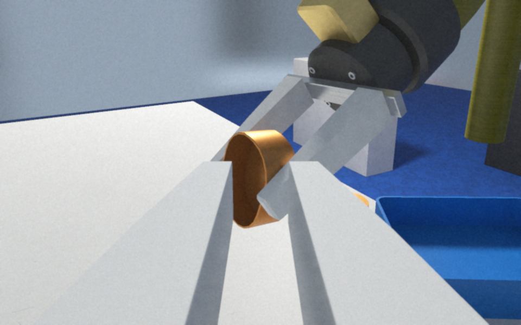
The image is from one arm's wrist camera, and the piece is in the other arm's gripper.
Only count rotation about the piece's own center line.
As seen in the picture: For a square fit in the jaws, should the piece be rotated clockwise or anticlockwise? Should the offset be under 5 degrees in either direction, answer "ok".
Anticlockwise
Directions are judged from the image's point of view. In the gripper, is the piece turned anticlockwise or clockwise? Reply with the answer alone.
Clockwise
